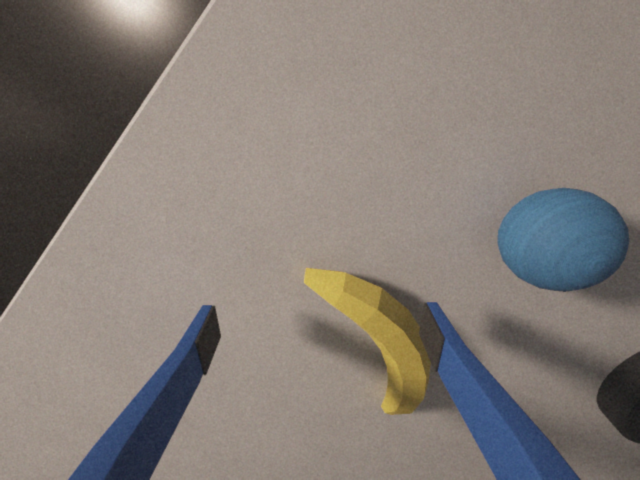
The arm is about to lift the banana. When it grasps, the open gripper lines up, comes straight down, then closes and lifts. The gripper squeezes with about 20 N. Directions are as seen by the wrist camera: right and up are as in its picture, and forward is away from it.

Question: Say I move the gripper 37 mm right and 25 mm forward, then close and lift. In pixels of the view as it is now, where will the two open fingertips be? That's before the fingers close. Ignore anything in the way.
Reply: [294, 310] and [469, 307]

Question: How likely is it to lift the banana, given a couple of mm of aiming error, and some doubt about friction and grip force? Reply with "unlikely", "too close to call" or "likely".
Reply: likely
